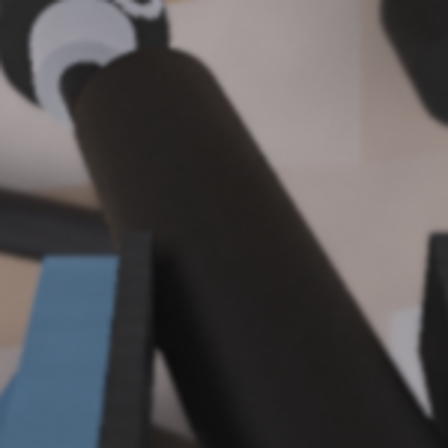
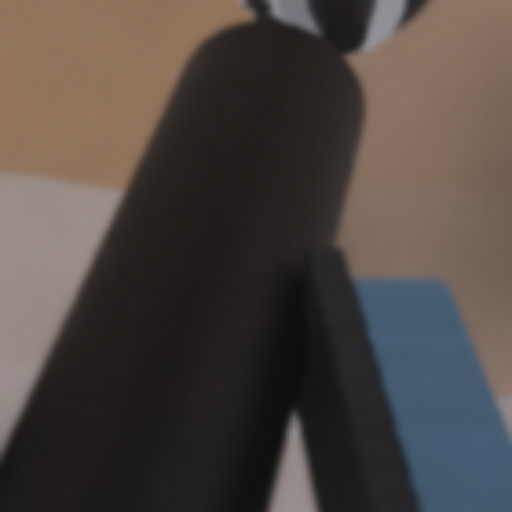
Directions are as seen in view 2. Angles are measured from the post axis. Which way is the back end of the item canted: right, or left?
It's canted left.

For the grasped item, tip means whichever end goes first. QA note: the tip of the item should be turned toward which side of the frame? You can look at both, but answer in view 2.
Left

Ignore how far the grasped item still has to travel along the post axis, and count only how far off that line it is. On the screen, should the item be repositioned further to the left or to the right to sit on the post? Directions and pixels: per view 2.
It should be repositioned further to the right.

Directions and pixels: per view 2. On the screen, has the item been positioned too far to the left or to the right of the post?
It has been positioned too far to the left.

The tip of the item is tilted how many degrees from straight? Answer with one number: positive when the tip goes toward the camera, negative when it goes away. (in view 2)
-2°

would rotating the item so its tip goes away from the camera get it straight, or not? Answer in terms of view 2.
no

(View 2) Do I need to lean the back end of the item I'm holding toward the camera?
No.

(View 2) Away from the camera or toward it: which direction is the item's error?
Away from the camera.

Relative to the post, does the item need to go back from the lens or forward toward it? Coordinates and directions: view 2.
Forward toward the lens, 2 mm.

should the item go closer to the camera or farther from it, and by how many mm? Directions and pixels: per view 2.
closer to the camera, 2 mm
